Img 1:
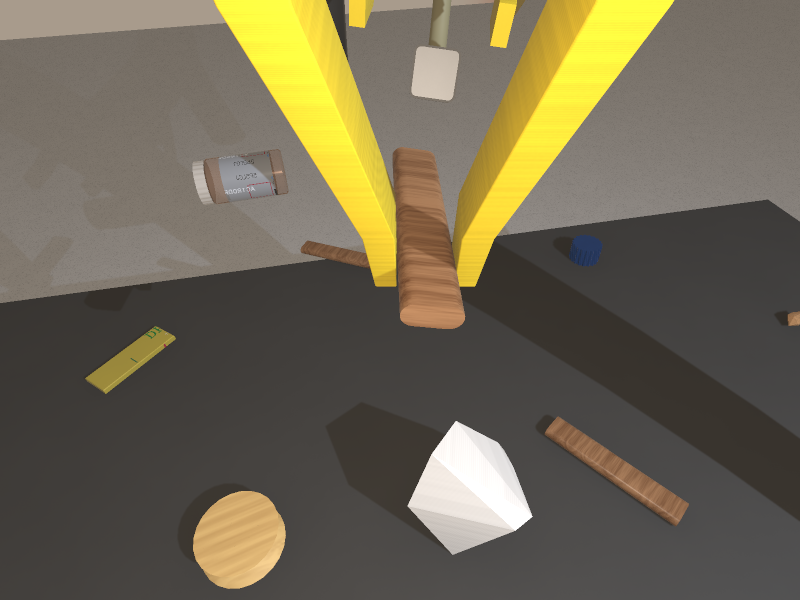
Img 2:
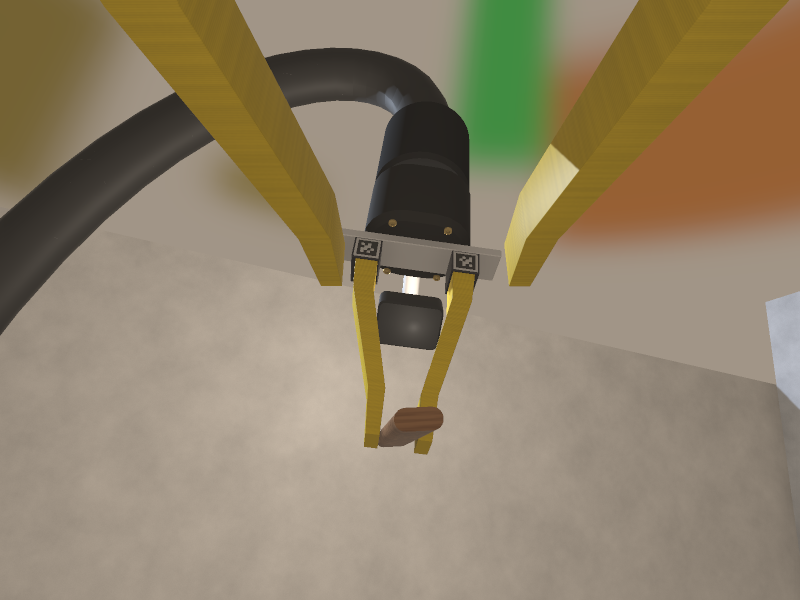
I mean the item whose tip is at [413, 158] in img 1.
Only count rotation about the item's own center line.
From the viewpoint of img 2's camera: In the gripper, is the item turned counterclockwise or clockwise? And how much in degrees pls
Counterclockwise, 10 deg
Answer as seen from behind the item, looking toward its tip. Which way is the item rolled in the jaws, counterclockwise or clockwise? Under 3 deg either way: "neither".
Clockwise
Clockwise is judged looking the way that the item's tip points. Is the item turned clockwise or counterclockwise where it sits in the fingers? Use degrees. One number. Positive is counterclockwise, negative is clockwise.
-10
